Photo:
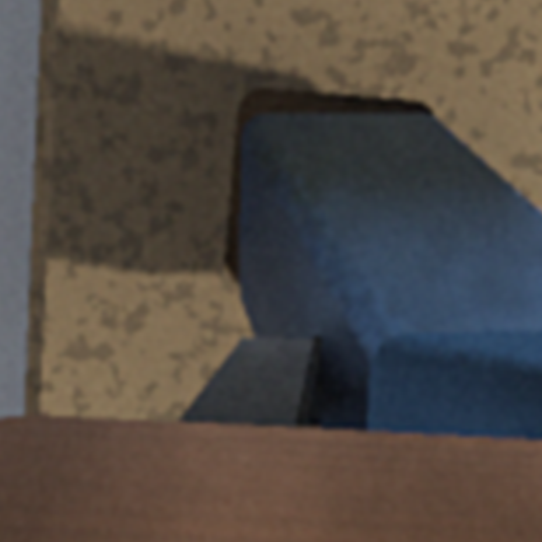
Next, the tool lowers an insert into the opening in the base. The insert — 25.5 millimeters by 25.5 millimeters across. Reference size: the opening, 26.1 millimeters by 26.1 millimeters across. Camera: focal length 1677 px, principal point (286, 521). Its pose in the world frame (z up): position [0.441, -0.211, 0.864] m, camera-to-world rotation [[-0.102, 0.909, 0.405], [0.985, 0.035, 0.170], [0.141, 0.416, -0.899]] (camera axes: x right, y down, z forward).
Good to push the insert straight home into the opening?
No. Twist the insert 4° clockwise, as seen from its rear end. Then guide it straight in.

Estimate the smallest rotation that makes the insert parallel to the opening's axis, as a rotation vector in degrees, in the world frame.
[0, 0, 0]

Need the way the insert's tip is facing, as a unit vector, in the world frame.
[0.01, 0.01, -1.00]

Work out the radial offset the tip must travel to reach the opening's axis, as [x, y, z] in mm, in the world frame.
[-0.2, 0.2, 0.0]

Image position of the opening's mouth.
(329, 194)

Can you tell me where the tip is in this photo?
(341, 216)

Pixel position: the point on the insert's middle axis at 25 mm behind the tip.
(377, 270)

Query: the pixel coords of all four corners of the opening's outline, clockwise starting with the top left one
(239, 85), (439, 101), (412, 295), (221, 284)

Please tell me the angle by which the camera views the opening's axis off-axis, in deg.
17

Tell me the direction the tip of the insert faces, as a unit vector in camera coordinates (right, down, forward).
[-0.14, -0.41, 0.90]

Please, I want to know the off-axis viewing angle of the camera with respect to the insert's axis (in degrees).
17

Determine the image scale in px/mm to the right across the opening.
7.5

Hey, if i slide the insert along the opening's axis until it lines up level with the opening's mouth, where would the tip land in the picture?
(327, 196)
